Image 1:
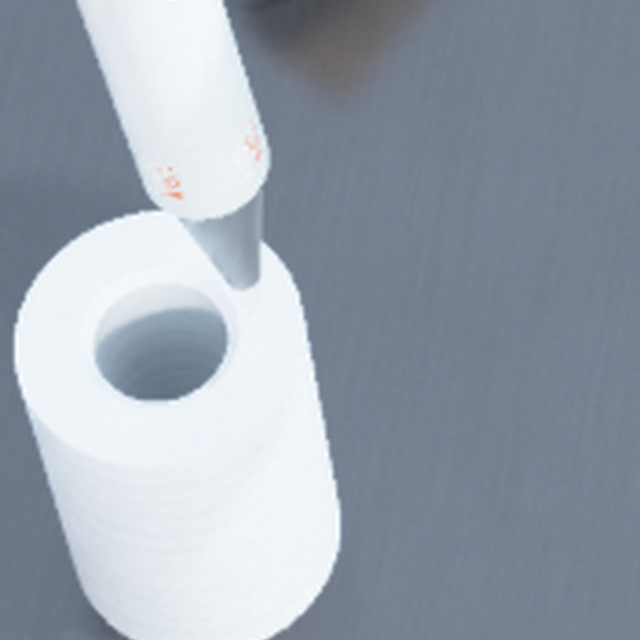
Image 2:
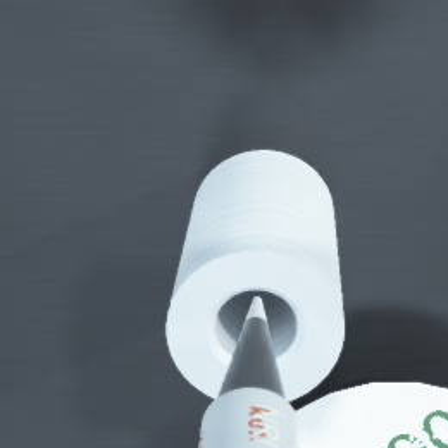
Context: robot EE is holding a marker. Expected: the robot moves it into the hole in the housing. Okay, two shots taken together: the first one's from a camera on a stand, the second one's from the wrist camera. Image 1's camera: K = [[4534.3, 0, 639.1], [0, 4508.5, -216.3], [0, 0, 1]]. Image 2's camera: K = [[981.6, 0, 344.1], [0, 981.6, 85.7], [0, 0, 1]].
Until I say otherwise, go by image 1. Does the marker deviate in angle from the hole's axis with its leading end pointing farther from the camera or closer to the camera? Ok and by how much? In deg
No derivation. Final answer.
Closer, 1.3°

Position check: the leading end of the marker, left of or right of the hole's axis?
Right
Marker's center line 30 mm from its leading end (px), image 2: (249, 436)
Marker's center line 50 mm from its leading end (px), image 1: (164, 42)
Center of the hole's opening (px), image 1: (159, 336)
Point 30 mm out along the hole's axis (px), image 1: (123, 187)

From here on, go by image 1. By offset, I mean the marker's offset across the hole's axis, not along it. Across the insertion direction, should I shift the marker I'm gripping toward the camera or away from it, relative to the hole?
I should shift it away from the camera.

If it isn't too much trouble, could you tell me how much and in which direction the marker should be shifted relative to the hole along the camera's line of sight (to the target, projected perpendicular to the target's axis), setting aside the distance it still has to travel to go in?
5 mm away from the camera
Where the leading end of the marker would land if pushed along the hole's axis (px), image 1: (263, 352)
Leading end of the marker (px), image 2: (257, 299)
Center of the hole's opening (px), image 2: (255, 331)
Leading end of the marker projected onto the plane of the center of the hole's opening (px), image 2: (259, 271)

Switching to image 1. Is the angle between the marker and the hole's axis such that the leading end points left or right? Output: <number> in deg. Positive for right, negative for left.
3.6

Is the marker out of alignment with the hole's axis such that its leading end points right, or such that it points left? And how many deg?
Right, 3.6°
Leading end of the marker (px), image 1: (255, 309)

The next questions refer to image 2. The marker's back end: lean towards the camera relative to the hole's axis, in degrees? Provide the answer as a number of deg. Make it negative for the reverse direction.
-3.8
